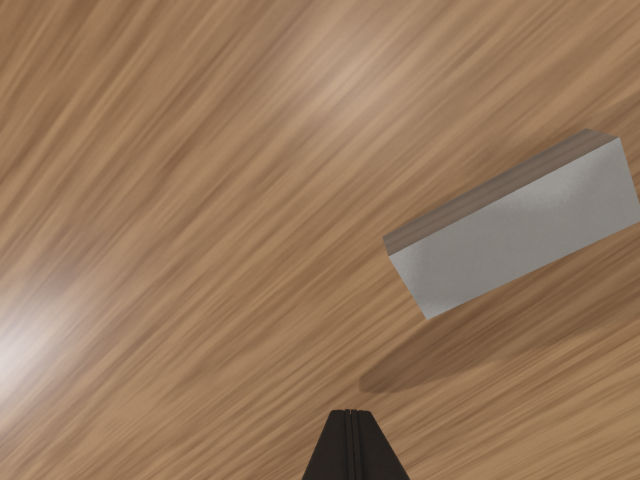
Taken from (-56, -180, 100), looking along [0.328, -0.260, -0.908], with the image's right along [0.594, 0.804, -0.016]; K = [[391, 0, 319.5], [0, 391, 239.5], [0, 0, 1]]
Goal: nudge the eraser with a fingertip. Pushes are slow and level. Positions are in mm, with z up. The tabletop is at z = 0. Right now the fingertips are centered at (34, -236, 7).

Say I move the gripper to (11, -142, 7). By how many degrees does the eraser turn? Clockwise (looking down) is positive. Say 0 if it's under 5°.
-10

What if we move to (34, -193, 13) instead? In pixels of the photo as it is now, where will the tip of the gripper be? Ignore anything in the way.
(476, 369)
